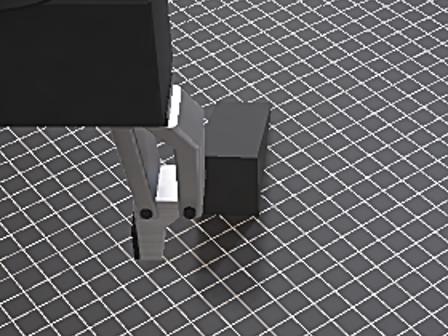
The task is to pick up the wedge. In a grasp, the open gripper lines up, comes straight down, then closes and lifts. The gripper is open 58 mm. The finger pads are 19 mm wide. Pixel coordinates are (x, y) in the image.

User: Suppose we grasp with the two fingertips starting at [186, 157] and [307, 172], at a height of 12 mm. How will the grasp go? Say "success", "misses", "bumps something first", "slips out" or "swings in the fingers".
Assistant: success
